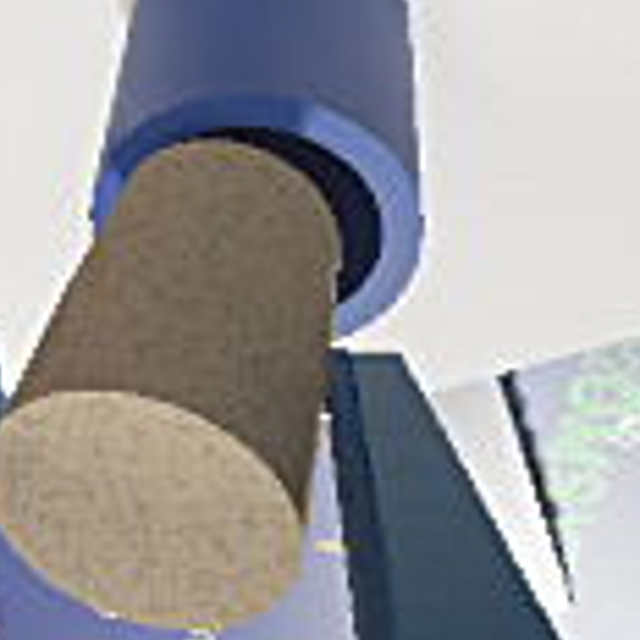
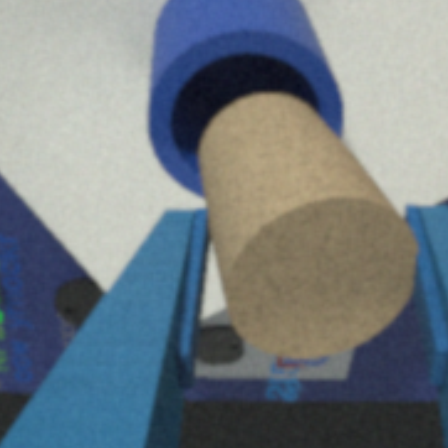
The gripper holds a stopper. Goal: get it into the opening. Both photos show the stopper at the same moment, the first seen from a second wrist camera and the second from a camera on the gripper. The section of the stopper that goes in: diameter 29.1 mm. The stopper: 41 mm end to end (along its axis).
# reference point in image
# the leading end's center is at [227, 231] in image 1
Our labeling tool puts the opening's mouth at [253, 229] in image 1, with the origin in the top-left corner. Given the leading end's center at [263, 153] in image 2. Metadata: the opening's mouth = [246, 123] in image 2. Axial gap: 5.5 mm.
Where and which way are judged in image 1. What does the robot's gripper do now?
Tilt the stopper's back end 8° right, pivoting on its leading end. Move the stopper 3.0 mm right and 4.0 mm away from the camera. Then slide it straight in.
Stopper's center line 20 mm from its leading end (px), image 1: [188, 354]
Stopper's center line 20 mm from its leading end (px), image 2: [290, 208]
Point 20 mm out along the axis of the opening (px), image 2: [254, 175]
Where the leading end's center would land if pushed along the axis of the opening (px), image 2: [261, 140]
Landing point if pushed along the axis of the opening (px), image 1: [230, 200]
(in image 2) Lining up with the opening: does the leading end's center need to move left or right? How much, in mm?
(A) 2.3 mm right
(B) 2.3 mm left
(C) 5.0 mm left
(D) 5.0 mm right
B
